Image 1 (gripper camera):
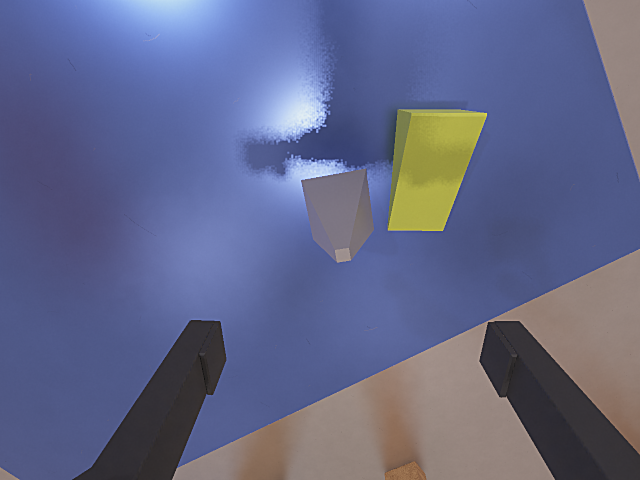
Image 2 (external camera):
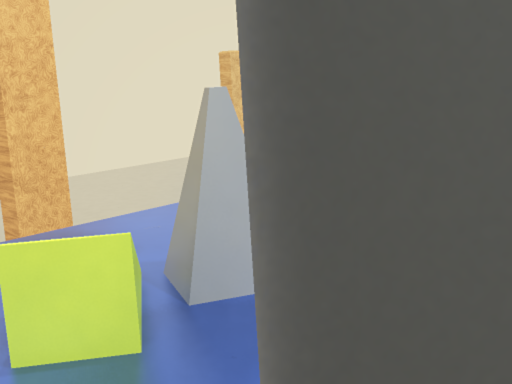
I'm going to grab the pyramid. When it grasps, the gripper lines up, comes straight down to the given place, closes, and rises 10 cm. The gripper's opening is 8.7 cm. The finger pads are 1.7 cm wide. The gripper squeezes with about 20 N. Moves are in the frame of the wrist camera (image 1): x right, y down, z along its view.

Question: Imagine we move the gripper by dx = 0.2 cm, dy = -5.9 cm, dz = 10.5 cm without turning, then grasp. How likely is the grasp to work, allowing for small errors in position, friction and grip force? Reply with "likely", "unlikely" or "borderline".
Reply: unlikely

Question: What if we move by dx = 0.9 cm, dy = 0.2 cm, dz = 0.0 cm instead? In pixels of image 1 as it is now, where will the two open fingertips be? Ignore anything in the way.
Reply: [251, 344] and [510, 346]

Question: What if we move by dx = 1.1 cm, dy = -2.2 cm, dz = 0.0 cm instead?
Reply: [255, 275] and [514, 275]
